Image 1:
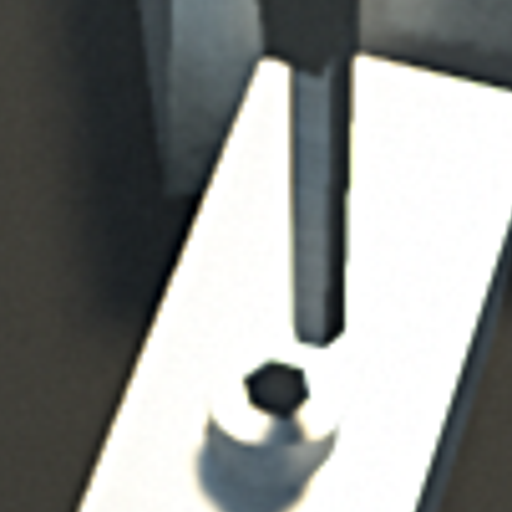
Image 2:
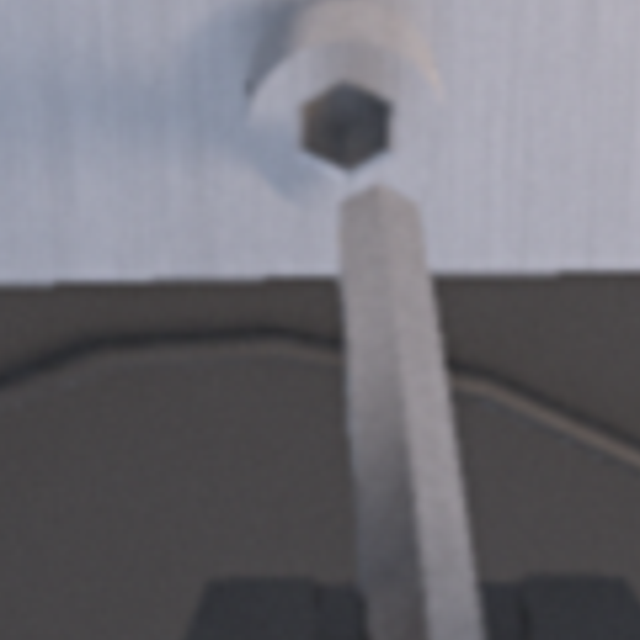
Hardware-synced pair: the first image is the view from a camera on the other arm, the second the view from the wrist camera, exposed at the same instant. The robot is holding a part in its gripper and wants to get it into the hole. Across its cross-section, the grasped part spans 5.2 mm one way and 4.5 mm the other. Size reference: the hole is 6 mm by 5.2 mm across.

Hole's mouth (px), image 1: [276, 387]
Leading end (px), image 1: [317, 330]
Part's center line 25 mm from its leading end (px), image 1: [321, 118]
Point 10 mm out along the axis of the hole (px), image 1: [284, 313]
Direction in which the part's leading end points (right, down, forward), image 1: [0.07, 0.52, 0.85]
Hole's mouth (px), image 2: [346, 130]
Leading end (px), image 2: [377, 222]
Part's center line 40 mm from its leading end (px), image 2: [419, 610]
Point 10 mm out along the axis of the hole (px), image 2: [354, 208]
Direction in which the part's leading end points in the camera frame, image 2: [0.04, -0.52, 0.86]
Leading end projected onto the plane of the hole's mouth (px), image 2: [371, 168]
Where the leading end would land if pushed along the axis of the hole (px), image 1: [310, 381]
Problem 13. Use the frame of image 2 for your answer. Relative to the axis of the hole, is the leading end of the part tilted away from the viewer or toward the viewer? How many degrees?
Away, 4°
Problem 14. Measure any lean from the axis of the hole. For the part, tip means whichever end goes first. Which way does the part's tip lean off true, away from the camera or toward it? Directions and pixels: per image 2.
Away
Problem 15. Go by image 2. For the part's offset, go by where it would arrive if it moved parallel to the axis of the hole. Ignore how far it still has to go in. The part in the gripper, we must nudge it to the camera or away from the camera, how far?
To the camera, 2.6 mm.
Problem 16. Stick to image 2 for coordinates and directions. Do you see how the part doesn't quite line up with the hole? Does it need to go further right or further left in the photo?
It needs to go further left.
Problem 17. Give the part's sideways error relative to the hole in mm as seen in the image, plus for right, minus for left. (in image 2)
+1.2 mm
